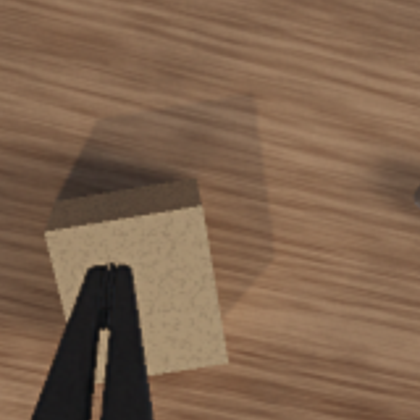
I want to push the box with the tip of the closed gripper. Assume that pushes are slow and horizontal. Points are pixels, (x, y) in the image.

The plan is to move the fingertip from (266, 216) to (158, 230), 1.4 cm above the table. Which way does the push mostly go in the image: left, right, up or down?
left

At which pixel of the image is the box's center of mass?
(139, 280)

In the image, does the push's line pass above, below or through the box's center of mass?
Above it

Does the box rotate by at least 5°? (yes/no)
yes
